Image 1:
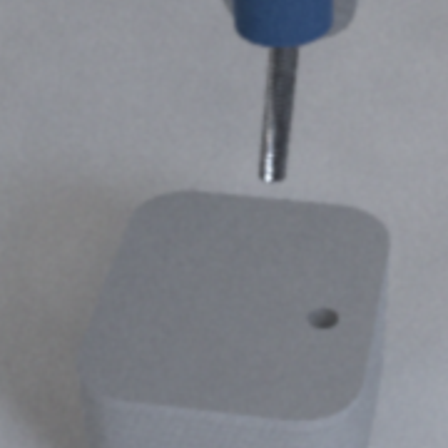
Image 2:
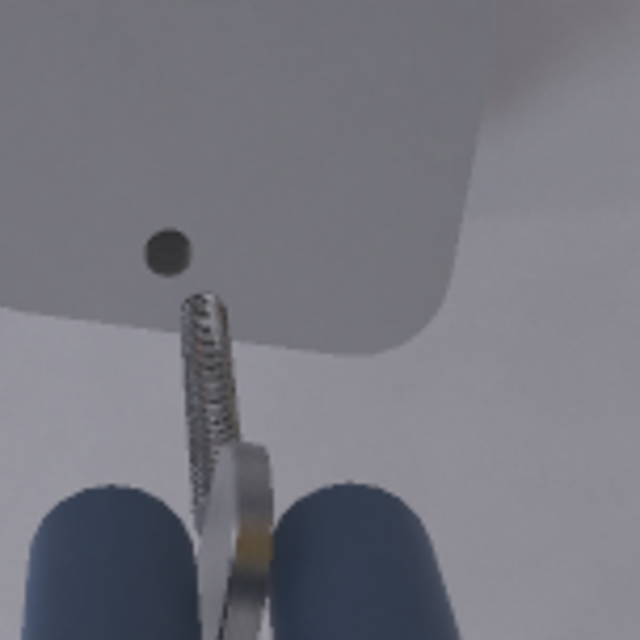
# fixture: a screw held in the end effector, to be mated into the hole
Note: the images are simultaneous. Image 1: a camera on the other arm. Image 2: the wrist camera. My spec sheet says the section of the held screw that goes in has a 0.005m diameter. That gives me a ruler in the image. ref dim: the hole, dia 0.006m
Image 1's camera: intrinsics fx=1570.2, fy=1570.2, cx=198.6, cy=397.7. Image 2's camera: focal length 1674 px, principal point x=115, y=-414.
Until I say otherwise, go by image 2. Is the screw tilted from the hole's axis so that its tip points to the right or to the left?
right
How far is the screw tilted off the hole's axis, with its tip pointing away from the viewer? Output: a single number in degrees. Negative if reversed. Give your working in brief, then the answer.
Tip at x=203, y=313
30 mm back along its center line: x=221, y=518
If it were straight, that would be at x=242, y=491
The difference has a component of 23.0 px away from the viewer
At about 11.22 px/mm, that's 23.0 / 11.22 = 2.0 mm
Its rear end leans asin(2.0 / 30) = 4° that way, so its tip points toward the viewer
=> -4
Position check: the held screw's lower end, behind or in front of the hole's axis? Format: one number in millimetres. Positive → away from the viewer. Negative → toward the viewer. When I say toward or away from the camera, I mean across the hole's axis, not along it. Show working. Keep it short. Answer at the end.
Image 2: tip at x=203, y=313, hole at x=168, y=253
Image 1: tip at x=271, y=175, hole at x=323, y=318
Let g be the gap along the axis, d the offset away from image 2's camera, and s the offset to the right in image 2
s ≈ 2.4 mm
In image 2 it looks 6.3 mm out along the axis: 0.44 g + 0.9 d - 0.01 s = 6.3
In image 1 it looks 24.8 mm out along the axis: 0.75 g + 0.15 d + 0.64 s = 24.8
Solving: g = 32.8 mm, d = -9.0 mm
=> -9.0
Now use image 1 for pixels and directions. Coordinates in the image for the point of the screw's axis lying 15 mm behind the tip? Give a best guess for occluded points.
x=278, y=106
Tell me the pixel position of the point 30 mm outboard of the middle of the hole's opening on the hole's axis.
x=325, y=190
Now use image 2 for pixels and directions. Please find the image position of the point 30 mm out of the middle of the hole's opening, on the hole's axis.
x=194, y=387
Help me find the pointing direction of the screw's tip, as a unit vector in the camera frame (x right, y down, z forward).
[0.00, -0.15, 0.99]
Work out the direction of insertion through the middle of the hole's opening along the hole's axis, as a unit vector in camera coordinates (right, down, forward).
[-0.06, -0.07, 1.00]
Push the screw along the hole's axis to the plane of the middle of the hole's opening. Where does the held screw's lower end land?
x=173, y=177
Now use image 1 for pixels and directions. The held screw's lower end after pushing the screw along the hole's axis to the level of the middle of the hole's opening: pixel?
x=272, y=316
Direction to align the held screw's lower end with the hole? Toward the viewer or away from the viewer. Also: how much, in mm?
0.4 mm toward
